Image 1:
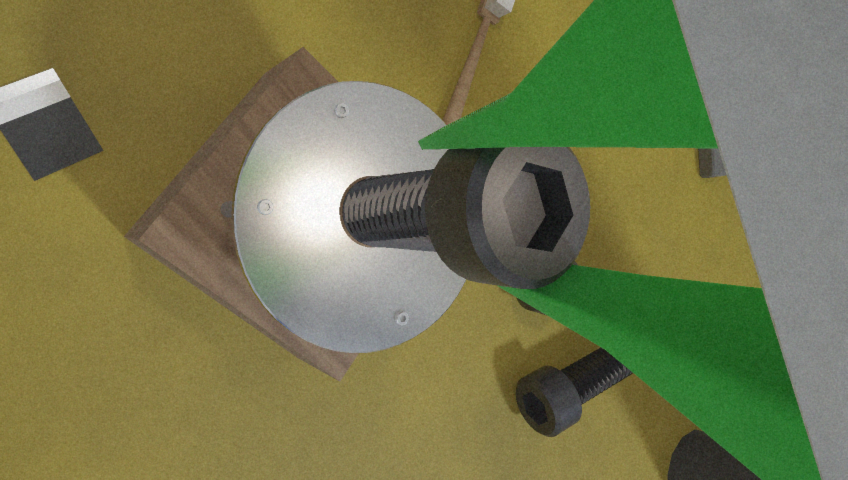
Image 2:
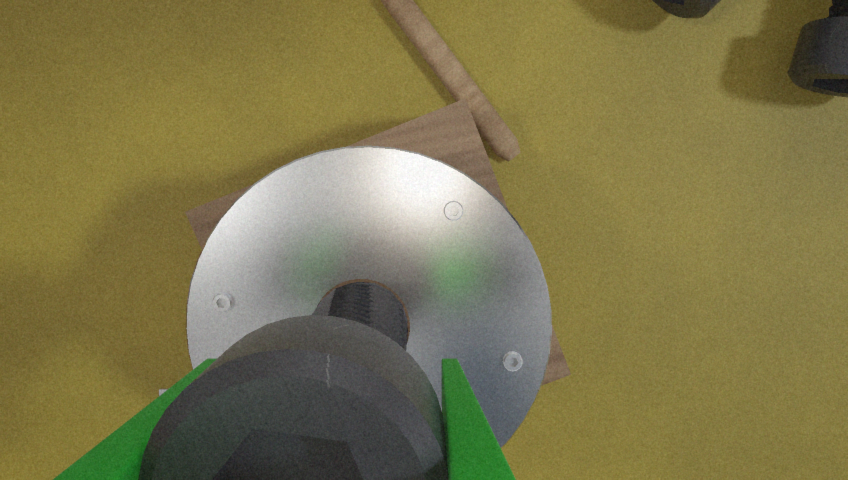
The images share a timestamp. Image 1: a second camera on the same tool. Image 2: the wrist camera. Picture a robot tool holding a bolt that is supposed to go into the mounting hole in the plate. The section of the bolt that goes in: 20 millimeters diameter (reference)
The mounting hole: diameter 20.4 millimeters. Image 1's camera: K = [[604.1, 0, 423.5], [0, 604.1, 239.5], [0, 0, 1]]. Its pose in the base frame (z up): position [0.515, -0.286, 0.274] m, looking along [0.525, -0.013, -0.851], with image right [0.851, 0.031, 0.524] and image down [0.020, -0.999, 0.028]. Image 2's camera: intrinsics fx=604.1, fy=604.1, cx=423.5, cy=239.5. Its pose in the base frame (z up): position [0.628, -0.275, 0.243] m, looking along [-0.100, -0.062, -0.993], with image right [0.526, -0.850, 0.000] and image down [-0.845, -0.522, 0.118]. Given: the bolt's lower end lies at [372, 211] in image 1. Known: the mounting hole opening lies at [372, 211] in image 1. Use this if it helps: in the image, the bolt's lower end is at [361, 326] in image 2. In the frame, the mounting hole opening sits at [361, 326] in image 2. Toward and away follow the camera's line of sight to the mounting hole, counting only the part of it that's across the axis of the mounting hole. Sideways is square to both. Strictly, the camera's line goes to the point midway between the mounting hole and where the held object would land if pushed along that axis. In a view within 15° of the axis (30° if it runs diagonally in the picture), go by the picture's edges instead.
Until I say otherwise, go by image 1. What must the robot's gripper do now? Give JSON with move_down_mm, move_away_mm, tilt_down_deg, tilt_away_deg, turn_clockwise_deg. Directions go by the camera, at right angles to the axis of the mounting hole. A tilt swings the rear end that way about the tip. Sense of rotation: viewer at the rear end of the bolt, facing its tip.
{"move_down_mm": 0.0, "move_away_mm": -0.1, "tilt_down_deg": 0, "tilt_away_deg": 0, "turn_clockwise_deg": 0}
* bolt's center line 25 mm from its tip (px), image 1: [418, 210]
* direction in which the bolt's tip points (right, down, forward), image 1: [-0.53, -0.03, 0.85]
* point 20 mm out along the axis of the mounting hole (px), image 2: [349, 356]
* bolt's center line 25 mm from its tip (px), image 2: [346, 365]
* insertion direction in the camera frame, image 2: [0.00, -0.12, 0.99]
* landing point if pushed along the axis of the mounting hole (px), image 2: [361, 326]
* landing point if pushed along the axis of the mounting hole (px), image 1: [372, 211]
